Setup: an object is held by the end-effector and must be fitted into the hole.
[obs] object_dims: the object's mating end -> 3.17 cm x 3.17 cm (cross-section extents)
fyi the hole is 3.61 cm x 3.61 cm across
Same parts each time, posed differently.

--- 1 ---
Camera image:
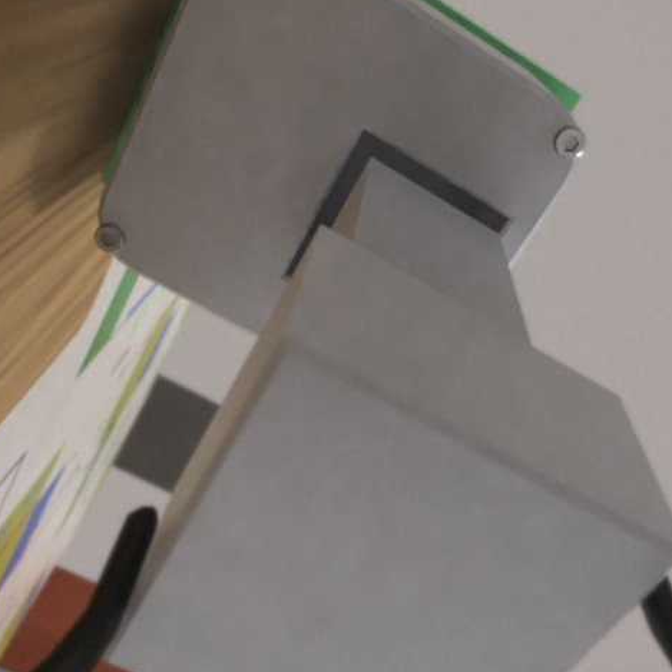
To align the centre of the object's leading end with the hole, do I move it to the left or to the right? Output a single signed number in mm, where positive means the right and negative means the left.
-0.9

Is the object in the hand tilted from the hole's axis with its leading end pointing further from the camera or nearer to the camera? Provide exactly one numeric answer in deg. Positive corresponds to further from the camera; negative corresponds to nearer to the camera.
0

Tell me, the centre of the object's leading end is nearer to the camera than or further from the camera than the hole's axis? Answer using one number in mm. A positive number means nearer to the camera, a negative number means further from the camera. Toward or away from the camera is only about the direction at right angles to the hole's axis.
-2.0

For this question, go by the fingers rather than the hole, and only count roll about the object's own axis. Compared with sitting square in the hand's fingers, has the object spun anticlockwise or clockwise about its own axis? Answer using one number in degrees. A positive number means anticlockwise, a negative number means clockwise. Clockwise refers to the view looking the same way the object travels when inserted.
-30

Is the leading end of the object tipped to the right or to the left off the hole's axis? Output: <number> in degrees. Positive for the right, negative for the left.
0
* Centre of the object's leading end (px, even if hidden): (398, 258)
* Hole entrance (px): (394, 248)
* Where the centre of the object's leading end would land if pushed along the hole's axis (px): (398, 257)

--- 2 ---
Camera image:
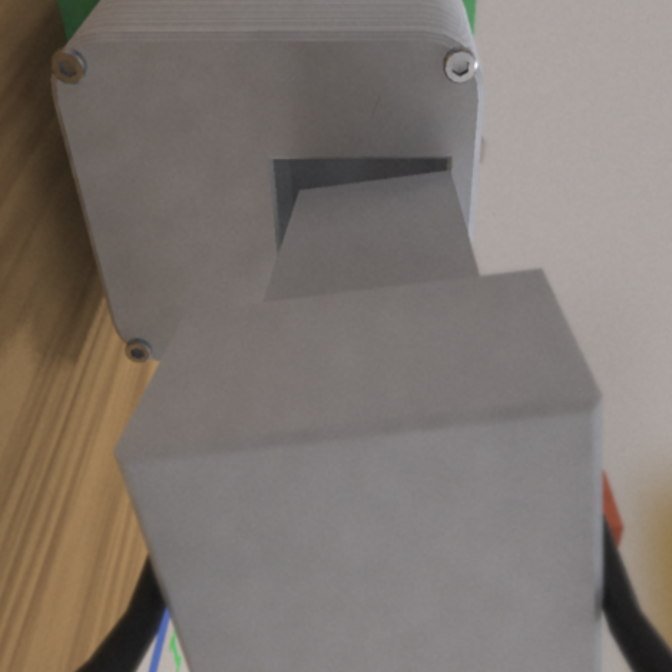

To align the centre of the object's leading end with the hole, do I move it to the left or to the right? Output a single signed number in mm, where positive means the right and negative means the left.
-4.9

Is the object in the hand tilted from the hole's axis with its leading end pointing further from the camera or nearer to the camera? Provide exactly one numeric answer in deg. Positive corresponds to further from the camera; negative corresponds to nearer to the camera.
12

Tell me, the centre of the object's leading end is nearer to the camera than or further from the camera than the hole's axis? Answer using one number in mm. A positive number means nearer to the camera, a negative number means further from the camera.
-1.3

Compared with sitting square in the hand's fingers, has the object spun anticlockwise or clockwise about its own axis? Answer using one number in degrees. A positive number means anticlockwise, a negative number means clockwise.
7

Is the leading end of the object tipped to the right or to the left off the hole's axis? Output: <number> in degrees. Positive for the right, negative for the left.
1
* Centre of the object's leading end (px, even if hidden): (384, 252)
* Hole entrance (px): (361, 238)
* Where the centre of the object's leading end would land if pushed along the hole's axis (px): (384, 243)

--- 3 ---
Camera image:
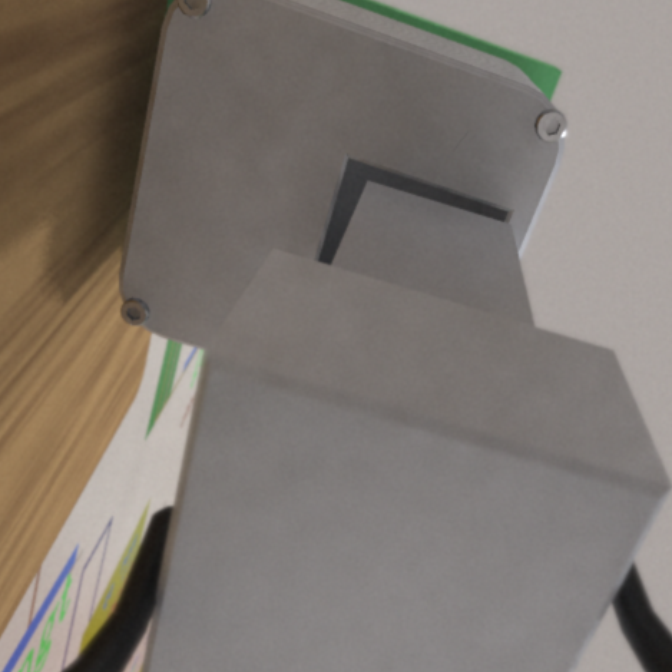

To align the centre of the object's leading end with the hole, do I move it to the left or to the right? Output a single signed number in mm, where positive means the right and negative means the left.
-3.5

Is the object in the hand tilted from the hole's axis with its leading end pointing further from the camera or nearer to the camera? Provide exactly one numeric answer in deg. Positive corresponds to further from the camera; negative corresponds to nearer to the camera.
2

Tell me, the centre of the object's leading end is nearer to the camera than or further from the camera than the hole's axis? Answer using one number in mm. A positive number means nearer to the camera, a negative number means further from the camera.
-1.0

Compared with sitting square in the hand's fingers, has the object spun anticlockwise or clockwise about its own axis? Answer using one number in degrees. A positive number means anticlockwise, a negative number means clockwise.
-16

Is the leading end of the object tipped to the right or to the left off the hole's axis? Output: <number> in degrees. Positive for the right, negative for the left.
3
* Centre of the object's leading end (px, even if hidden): (418, 271)
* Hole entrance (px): (402, 264)
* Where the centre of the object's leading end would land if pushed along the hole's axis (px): (418, 268)

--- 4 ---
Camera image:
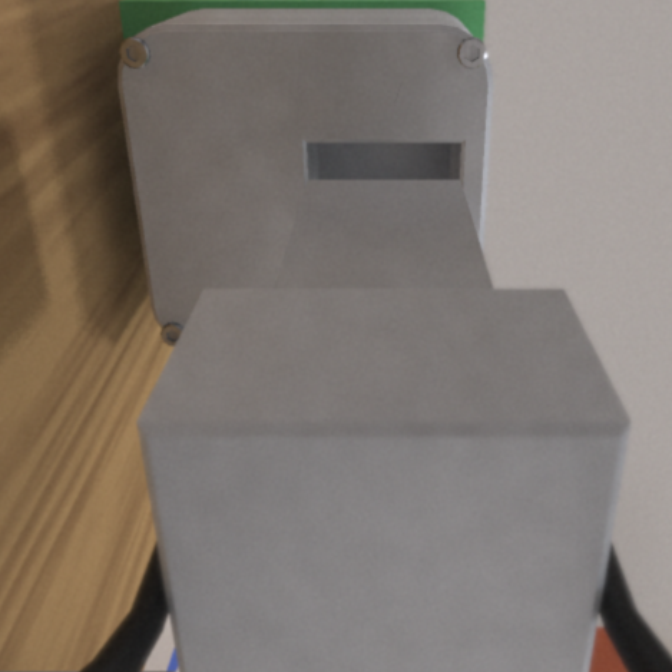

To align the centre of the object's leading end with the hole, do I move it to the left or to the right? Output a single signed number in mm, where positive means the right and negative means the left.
0.0

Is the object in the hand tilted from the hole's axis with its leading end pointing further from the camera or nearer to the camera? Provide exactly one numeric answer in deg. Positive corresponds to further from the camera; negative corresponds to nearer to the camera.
0

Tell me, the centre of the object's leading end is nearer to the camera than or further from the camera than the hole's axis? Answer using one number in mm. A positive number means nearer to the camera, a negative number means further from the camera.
0.0

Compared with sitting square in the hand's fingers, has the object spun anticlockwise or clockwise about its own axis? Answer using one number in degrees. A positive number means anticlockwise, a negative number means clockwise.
0

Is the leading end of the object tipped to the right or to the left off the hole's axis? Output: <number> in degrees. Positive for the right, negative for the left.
0
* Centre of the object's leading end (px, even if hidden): (384, 252)
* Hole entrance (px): (384, 220)
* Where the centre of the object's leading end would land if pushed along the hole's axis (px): (384, 220)

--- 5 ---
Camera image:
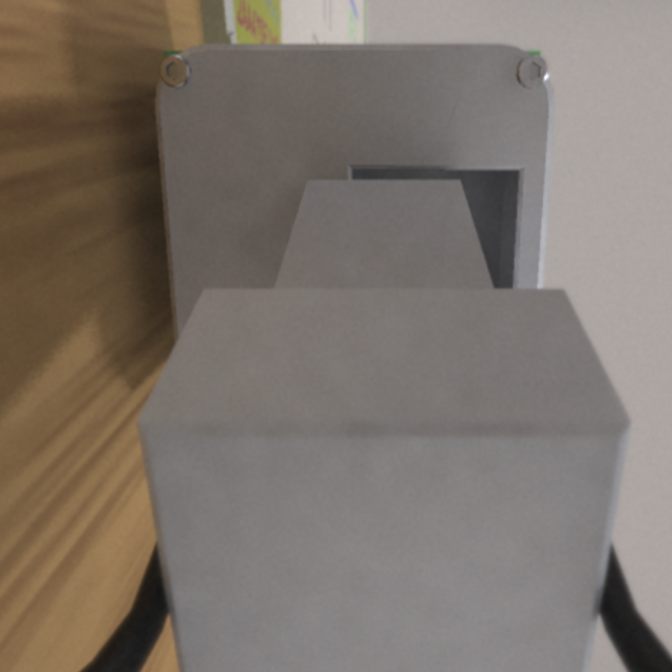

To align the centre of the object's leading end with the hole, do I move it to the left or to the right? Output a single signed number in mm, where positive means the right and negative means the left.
10.9

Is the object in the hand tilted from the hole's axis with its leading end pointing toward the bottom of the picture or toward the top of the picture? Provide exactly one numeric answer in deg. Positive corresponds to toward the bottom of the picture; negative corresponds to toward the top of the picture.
-11

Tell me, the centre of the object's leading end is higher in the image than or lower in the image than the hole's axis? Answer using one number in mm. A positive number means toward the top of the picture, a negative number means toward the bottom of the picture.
0.9

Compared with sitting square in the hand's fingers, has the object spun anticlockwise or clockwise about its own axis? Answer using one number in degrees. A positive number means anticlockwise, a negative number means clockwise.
0

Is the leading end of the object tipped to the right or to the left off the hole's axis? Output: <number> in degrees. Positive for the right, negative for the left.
-2
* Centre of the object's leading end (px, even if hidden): (383, 252)
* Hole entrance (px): (433, 254)
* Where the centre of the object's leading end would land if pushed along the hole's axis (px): (384, 250)

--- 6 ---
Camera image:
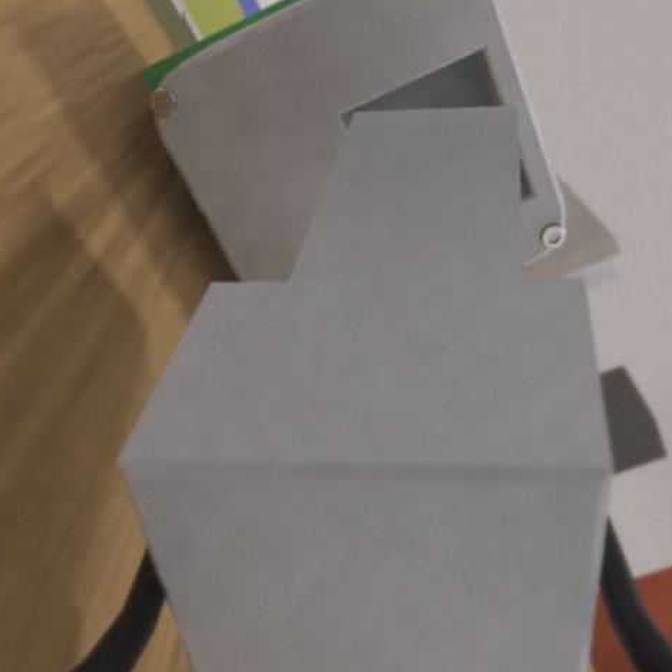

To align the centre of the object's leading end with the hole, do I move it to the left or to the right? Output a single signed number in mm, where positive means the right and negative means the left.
2.1

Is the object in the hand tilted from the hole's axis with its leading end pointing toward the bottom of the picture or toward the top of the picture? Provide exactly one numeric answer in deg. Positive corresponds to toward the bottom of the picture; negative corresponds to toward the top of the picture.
-9

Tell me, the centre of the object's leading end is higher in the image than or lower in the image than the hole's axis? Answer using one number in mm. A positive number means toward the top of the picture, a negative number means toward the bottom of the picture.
1.5

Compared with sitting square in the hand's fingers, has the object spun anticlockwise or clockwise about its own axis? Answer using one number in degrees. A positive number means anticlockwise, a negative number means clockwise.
4

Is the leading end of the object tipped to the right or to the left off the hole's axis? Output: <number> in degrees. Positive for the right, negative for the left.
6
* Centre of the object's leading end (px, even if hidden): (437, 185)
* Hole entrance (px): (438, 156)
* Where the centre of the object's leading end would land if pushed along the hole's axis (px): (430, 149)

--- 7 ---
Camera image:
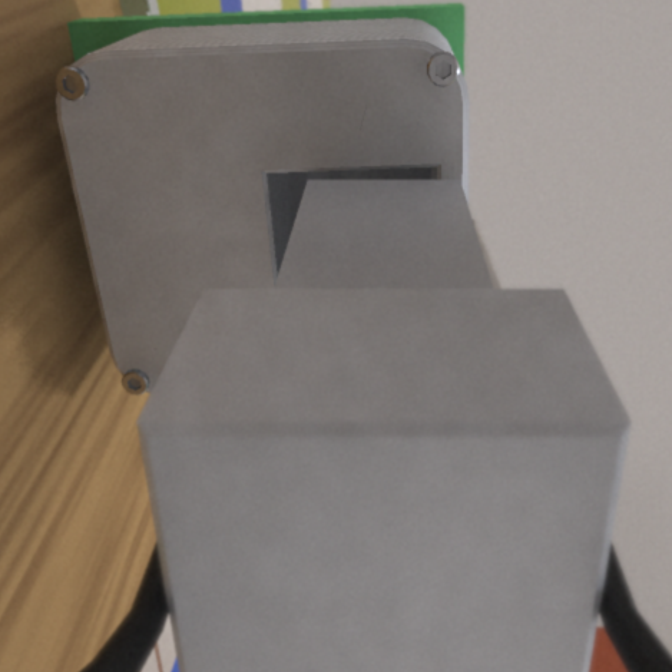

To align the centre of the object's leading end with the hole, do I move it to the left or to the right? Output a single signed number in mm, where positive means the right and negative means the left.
-6.1

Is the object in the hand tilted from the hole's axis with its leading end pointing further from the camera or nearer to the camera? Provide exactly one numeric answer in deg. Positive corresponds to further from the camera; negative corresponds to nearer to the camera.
0

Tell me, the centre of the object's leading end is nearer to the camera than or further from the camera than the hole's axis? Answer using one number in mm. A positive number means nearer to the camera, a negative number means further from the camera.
1.7

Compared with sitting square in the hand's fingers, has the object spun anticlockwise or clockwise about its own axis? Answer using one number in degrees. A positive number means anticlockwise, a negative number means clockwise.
0

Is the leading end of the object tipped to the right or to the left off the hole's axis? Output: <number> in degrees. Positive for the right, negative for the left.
-1
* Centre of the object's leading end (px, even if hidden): (384, 252)
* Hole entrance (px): (355, 253)
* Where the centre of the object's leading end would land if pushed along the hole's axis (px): (384, 248)

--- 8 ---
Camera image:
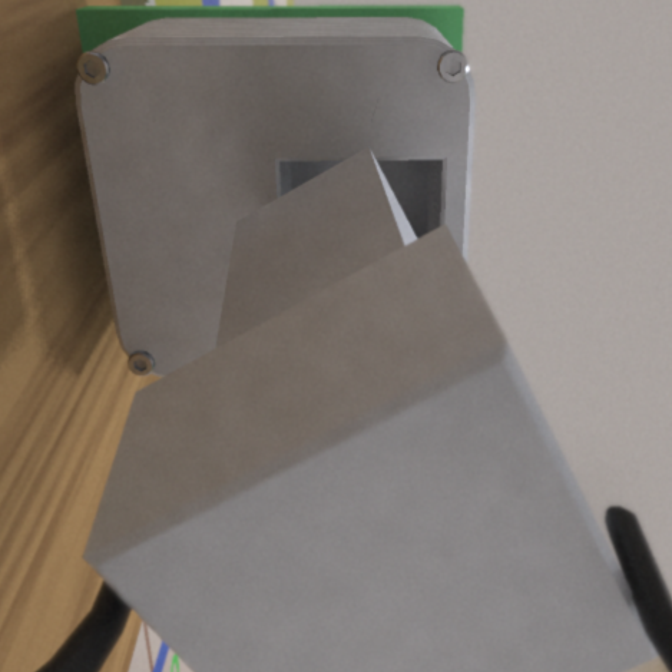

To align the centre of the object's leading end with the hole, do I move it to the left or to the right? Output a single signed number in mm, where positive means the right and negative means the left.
5.2

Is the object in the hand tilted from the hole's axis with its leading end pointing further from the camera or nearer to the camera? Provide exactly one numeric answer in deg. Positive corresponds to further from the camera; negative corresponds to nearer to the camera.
0

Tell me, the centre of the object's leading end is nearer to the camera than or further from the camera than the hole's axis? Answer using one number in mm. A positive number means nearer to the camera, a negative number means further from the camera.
2.3

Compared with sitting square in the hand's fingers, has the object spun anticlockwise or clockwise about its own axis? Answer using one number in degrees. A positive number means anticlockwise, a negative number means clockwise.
28

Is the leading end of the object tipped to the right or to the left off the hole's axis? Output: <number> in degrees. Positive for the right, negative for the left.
-4
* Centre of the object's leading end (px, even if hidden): (339, 247)
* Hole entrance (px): (362, 241)
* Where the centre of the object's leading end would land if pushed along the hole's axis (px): (339, 231)
